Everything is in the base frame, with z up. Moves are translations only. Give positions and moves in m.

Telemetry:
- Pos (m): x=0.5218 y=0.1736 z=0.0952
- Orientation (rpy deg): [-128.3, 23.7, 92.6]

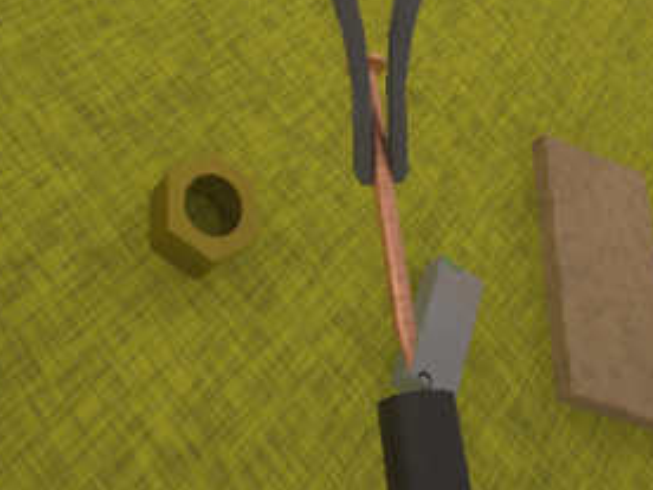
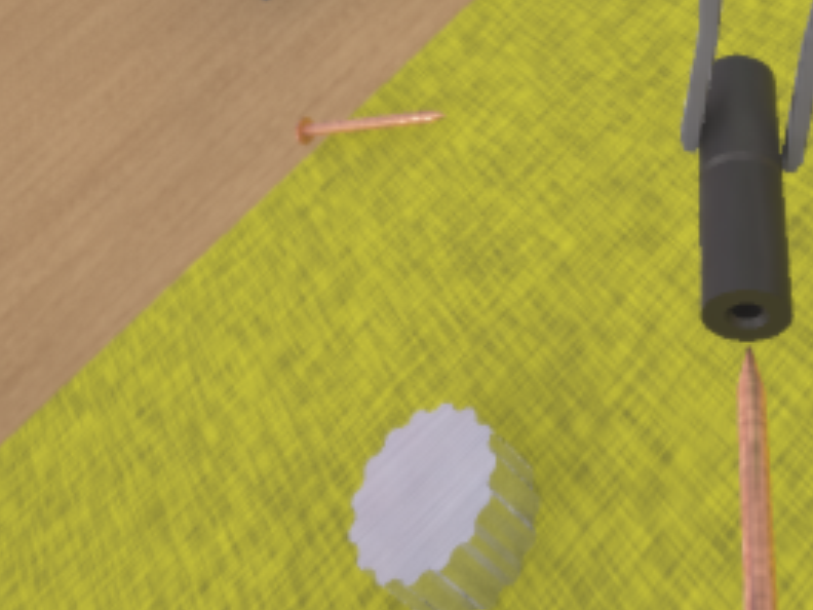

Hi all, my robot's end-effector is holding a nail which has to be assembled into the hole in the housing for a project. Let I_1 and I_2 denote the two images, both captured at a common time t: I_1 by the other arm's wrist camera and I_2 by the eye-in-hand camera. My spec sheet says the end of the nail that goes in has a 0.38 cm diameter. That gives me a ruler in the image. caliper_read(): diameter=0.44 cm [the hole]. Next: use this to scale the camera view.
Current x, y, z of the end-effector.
x=0.5218 y=0.1736 z=0.0952

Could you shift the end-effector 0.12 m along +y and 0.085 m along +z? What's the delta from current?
x=0.0000 y=0.1200 z=0.0850
